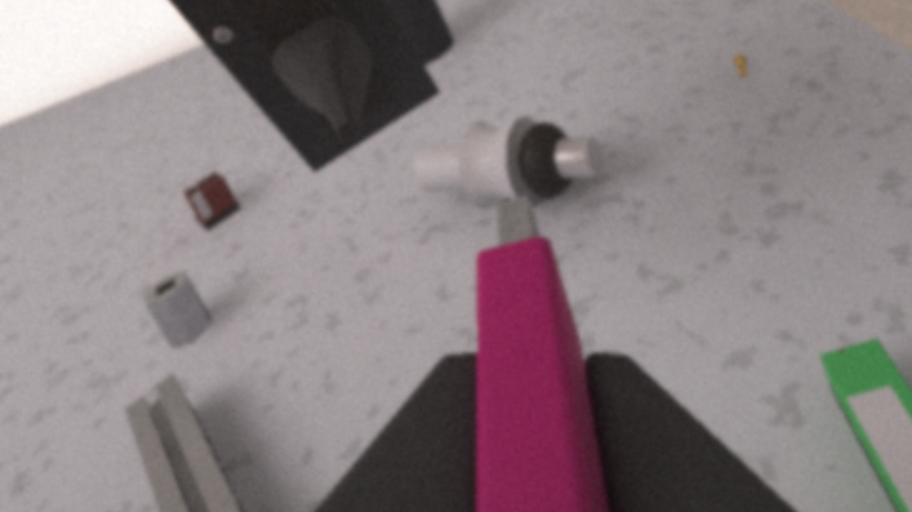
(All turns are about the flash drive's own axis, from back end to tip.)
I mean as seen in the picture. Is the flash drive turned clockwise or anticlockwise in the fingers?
anticlockwise
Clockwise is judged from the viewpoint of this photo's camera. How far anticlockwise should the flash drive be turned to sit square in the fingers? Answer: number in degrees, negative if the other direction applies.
-16
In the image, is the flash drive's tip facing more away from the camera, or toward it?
away
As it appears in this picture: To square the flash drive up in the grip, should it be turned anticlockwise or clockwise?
clockwise
